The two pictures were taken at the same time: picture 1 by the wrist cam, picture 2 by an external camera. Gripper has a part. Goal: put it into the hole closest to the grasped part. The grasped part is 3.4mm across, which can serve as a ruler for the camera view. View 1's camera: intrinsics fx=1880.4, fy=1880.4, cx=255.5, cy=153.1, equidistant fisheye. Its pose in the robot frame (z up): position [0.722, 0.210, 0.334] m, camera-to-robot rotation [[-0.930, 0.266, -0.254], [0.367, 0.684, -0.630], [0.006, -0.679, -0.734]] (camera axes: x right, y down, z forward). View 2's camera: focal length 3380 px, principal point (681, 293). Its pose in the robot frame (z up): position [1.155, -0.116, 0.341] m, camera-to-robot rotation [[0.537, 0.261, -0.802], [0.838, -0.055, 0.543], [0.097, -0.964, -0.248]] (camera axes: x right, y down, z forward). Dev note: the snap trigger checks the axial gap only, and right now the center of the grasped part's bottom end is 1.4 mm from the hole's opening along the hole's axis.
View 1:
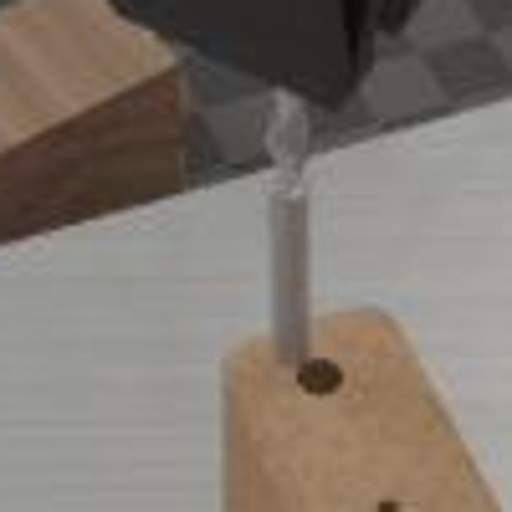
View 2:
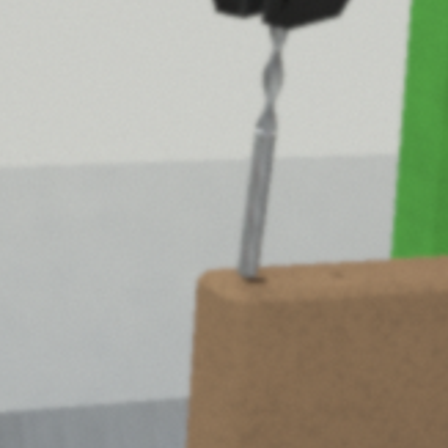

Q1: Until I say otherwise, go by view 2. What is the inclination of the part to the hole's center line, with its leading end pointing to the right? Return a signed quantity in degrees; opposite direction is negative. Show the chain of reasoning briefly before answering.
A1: Leading end at (247, 275)
30 mm back along its center line: (270, 94)
If it were straight, that would be at (259, 92)
The difference has a component of 11.3 px to the right
At about 6.38 px/mm, that's 11.3 / 6.38 = 1.8 mm
Its tail end leans asin(1.8 / 30) = 3° that way, so its leading end points to the left
Answer: -3
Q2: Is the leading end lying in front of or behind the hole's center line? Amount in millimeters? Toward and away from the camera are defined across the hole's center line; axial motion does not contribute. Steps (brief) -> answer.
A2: View 2: leading end at (247, 275), hole at (255, 280)
View 1: leading end at (290, 352), hole at (319, 377)
Let g be the gap along the axis, d the offset away from view 2's camera, and s the offset to the right in view 2
s ≈ -1.4 mm
In view 2 it looks 0.7 mm out along the axis: 0.97 g + 0.25 d = 0.7
In view 1 it looks -2.7 mm across the axis (right is positive): 1.0 d - 0.02 s = -2.7
Solving: g = 1.4 mm, d = -2.7 mm
Answer: In front, 2.7 mm
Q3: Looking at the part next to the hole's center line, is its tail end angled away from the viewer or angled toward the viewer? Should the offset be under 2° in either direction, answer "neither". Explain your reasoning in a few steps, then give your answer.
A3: If it were straight, the part would be seen about 75° from end-on
It's seen about 74° from end-on
Its tail end leans 75 - 74 = 1° toward the viewer, so its leading end points away from the viewer
Answer: neither
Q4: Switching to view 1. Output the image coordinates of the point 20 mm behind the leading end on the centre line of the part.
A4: (288, 212)
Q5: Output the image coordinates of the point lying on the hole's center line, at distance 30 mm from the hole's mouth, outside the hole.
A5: (332, 141)
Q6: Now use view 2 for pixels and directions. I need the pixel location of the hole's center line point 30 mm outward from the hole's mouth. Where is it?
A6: (268, 98)
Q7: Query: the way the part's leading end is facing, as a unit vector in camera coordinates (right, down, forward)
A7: [-0.16, 0.95, 0.26]
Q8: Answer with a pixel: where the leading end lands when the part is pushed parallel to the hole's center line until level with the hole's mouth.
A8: (246, 283)
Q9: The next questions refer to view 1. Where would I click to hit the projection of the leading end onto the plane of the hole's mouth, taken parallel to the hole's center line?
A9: (290, 361)
